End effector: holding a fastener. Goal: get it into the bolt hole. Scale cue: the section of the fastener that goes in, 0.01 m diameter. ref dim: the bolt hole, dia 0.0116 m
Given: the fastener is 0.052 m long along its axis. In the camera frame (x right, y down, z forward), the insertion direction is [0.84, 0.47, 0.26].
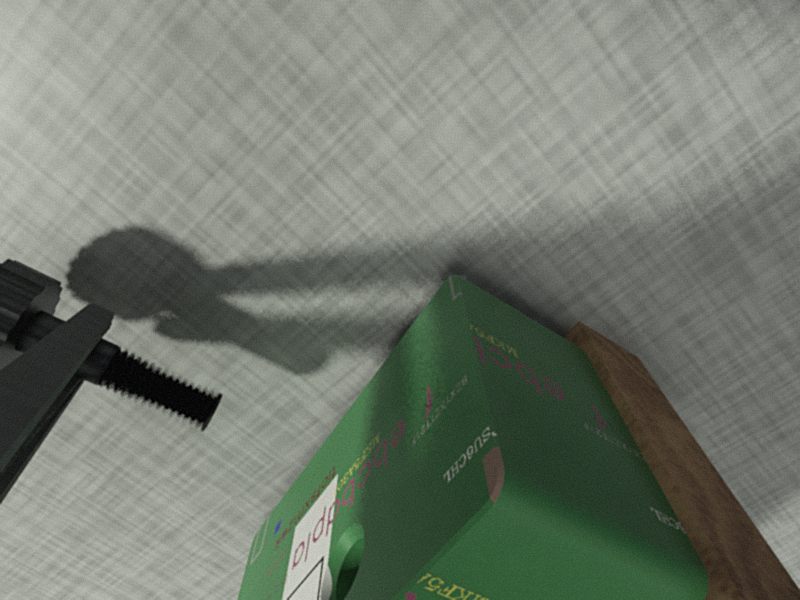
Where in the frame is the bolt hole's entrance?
(342, 566)
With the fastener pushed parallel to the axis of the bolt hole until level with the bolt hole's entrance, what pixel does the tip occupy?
(326, 464)
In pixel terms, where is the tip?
(213, 412)
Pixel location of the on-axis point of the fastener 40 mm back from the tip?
(40, 335)
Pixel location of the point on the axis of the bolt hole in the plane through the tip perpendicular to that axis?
(183, 501)
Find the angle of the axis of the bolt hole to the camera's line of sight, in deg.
69°
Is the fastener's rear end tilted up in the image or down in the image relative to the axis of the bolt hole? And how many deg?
0°
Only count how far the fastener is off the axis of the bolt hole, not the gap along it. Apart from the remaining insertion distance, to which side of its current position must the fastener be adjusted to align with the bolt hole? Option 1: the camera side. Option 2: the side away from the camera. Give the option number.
1
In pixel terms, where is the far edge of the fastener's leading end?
(211, 413)
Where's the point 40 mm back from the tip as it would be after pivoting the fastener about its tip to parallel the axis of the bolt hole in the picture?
(40, 334)
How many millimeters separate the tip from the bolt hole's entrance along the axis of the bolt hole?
30.3 mm
